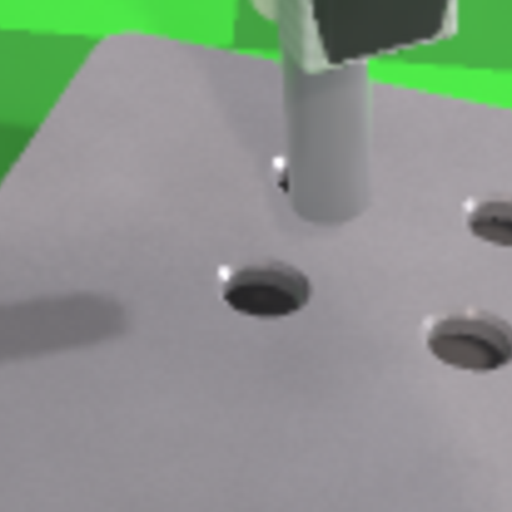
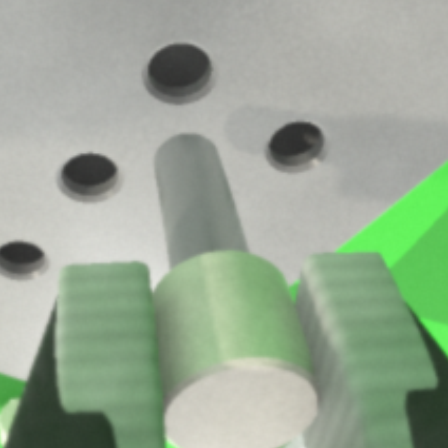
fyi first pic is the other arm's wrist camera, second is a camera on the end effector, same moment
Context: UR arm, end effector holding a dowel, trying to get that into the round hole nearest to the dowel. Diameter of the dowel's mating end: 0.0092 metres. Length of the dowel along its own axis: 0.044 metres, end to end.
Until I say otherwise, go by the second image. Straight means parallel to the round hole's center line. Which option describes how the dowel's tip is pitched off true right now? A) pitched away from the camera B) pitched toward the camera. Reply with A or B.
A
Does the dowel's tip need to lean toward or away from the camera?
It needs to lean toward the camera.
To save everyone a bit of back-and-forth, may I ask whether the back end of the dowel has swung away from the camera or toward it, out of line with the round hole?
Toward
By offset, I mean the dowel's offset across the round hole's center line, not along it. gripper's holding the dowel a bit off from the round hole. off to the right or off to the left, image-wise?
to the left
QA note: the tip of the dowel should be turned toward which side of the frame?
Right
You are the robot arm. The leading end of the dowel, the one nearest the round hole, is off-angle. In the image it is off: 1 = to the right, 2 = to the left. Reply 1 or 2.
2
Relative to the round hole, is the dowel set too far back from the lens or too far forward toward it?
Too far back from the lens, 7 mm.
